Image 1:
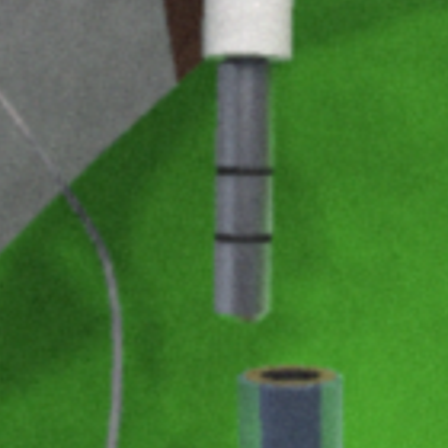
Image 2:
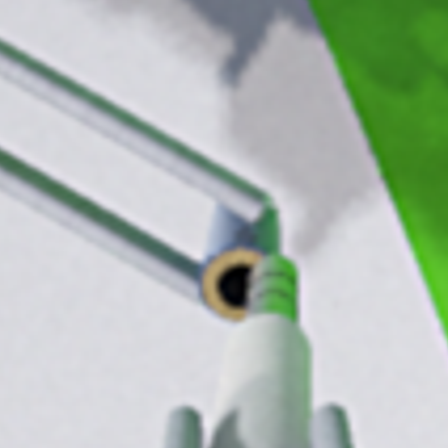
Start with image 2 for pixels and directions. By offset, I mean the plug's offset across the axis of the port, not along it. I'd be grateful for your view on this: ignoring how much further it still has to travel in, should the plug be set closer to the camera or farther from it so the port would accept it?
farther
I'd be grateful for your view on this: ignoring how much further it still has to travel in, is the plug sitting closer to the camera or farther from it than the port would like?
closer
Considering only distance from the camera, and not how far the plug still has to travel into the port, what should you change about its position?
Move it farther from the camera
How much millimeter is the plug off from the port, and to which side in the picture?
4.8 mm to the right
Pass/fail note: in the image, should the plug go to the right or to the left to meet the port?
To the left
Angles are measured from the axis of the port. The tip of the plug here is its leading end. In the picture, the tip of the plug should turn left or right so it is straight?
left
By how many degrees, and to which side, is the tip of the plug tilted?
2° to the right
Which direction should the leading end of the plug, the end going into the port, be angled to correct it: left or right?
left
